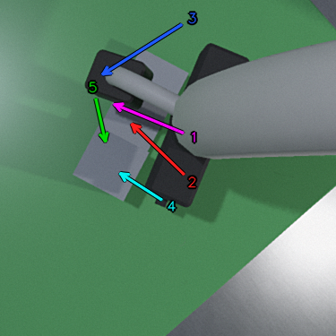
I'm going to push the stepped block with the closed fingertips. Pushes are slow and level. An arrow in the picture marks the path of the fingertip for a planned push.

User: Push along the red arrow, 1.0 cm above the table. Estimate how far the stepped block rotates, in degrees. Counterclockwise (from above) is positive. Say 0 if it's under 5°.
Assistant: 21
